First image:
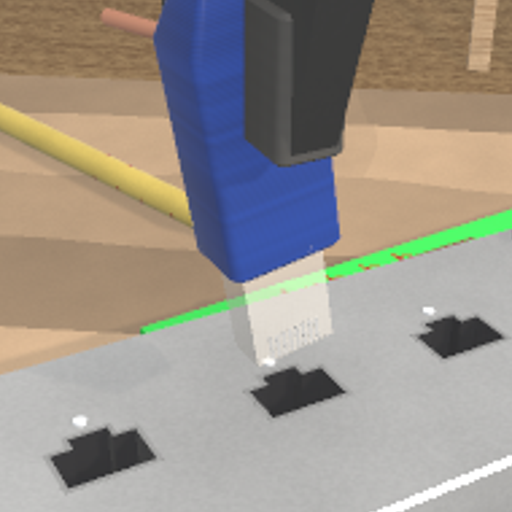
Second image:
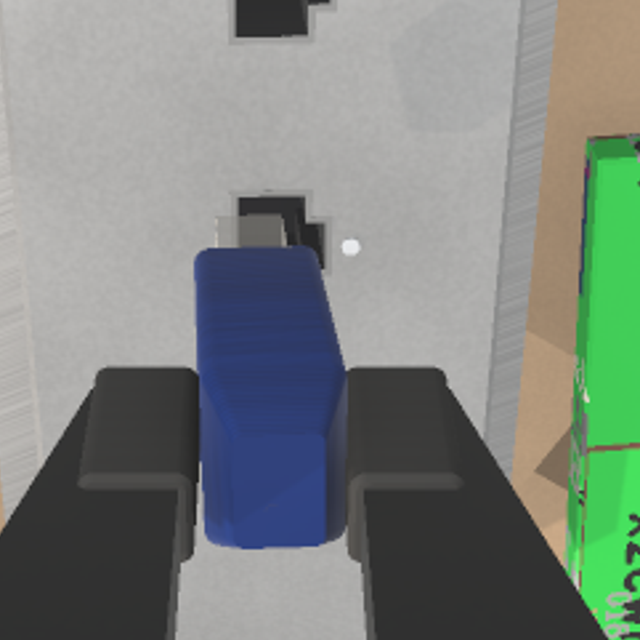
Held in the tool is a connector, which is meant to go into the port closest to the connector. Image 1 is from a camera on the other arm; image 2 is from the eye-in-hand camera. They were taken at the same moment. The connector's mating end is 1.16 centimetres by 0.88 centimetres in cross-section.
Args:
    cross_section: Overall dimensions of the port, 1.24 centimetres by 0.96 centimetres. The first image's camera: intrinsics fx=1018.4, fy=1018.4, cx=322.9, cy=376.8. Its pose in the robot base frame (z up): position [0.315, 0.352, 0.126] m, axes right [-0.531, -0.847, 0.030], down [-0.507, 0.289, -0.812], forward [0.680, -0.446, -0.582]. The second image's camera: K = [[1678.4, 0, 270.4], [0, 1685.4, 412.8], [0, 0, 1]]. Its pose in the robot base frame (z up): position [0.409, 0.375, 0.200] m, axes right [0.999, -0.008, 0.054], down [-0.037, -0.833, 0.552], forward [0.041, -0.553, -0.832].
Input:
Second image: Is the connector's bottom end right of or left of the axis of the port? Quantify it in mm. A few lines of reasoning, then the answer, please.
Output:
Tip at (249, 269), port at (271, 247)
Gap along the axis ≈ 12.4 mm
Pushed straight in, it lands at (244, 213)
Its miss has a component of 23.9 px left
Scale that way ≈ 9.18 px/mm
Offset = 23.9 / 9.18 = 2.6 mm
Final answer: 2.6 mm left
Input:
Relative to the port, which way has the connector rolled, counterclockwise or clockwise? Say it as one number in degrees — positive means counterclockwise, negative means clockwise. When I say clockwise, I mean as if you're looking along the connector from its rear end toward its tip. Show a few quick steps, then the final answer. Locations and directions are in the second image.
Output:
Across its tip, its midline runs from (205, 270) to (292, 267)
Matched to the port, that would run from (205, 270) to (292, 267)
So it's rolled about 0°
Final answer: 0
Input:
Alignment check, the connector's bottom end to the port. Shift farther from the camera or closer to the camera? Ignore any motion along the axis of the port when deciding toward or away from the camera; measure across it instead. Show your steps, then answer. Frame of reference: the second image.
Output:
The second image: tip at (249, 269), port at (271, 247)
The first image: tip at (284, 339), port at (297, 392)
Let g be the gap along the axis, d the offset away from the second image's camera, and s the offset to the right in the second image
s ≈ -2.6 mm
In the second image it looks 1.9 mm out along the axis: 0.47 g + 0.88 d + 0.01 s = 1.9
In the first image it looks 7.2 mm out along the axis: 0.8 g + 0.35 d + 0.48 s = 7.2
Solving: g = 12.5 mm, d = -4.5 mm
Final answer: farther
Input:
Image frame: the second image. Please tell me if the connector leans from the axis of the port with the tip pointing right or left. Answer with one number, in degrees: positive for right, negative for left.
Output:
-1
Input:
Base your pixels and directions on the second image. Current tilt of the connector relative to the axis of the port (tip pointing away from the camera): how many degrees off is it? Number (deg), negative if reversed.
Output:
9
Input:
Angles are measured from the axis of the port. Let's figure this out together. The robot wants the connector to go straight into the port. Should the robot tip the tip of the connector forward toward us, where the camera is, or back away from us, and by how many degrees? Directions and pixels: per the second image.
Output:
Forward toward us, 9 degrees.
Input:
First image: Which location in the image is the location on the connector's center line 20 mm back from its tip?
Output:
(263, 211)
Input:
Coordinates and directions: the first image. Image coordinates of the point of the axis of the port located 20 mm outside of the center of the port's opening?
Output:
(300, 273)
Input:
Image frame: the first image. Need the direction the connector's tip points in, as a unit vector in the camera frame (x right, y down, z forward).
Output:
[0.10, 0.76, 0.64]
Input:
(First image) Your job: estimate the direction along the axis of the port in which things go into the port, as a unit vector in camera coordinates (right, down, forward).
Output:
[-0.03, 0.81, 0.58]
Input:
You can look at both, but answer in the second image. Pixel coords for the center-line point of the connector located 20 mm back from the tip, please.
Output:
(259, 344)
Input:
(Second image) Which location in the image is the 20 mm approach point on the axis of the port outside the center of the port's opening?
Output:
(282, 342)
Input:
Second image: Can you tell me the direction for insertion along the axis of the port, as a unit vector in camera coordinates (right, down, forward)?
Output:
[-0.05, -0.55, 0.83]
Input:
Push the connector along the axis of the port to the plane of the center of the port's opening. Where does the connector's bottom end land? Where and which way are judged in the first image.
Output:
(283, 411)
